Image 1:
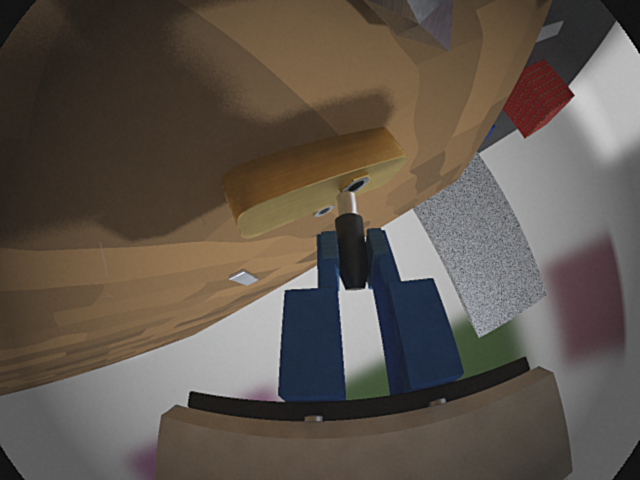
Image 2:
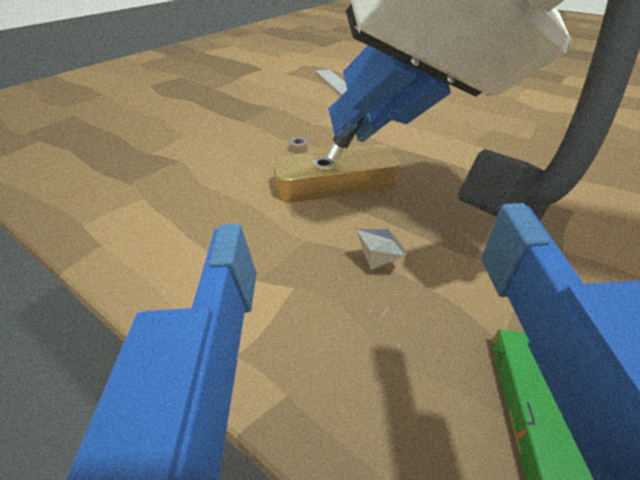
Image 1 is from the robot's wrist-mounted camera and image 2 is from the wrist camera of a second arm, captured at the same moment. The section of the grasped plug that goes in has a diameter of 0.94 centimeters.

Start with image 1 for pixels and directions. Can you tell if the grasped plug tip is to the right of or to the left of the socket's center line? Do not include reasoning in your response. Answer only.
left

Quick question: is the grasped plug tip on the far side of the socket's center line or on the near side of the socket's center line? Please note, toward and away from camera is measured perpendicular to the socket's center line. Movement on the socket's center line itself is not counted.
near side

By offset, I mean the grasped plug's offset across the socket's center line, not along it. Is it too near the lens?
Yes

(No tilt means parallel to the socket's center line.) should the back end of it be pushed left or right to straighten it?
right

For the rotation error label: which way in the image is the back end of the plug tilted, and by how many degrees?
Left, 21°

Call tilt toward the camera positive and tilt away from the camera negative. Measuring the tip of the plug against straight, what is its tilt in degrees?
-15°

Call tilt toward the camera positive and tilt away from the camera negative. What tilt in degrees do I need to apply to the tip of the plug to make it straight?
+15°
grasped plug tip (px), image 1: [345, 193]
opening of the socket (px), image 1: [355, 186]
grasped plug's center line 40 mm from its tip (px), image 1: [354, 274]
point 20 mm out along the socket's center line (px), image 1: [376, 220]
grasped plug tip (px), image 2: [331, 159]
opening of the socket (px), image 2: [323, 162]
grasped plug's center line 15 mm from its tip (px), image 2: [341, 142]
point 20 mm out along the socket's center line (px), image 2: [323, 138]
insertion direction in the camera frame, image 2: [-0.01, 0.72, 0.69]
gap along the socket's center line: 1.5 mm
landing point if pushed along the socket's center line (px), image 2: [331, 160]
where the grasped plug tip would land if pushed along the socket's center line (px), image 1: [344, 191]
